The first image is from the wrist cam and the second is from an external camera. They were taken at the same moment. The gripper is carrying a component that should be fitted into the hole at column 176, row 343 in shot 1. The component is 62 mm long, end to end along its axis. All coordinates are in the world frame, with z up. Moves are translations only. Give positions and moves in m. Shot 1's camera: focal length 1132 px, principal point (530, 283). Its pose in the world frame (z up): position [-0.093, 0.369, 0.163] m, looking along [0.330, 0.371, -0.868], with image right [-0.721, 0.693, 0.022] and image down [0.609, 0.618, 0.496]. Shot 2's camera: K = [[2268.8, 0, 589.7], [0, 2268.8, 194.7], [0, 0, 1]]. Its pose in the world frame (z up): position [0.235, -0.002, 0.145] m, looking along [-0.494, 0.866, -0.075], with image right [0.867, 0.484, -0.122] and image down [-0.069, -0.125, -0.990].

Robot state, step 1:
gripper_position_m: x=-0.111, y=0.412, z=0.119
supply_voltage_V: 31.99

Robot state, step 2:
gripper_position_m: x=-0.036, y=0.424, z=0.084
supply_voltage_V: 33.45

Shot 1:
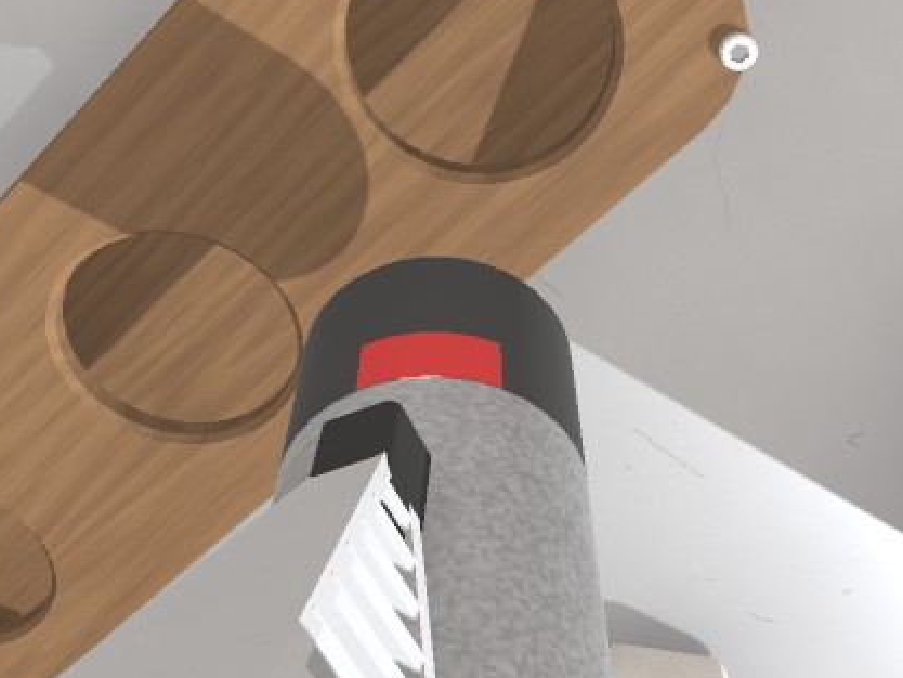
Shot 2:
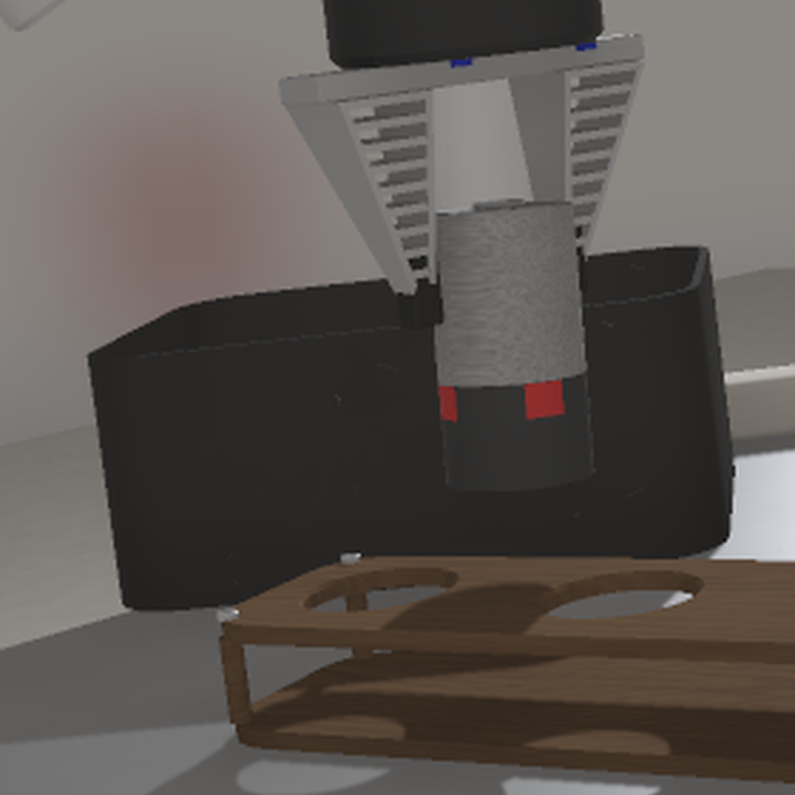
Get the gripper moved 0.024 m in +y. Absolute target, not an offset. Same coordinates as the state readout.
x=-0.036, y=0.448, z=0.084
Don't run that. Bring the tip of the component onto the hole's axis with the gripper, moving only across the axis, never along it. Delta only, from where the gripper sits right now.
x=0.033, y=-0.021, z=0.000
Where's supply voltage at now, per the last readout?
33.45 V
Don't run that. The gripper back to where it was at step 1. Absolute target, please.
x=-0.111, y=0.412, z=0.119
